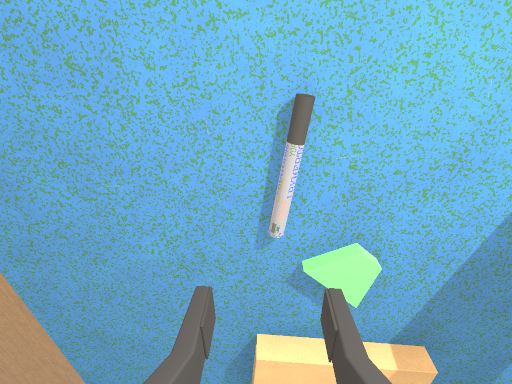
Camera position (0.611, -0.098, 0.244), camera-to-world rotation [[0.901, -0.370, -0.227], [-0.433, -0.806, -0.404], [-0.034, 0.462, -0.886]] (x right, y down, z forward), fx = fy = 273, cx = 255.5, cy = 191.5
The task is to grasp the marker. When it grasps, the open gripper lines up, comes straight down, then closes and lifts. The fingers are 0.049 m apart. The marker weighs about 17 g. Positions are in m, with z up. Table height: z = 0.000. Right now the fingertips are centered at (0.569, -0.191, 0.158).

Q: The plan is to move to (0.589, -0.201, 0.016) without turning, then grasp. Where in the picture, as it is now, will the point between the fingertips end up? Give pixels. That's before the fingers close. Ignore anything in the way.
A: (291, 176)

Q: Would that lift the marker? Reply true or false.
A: false
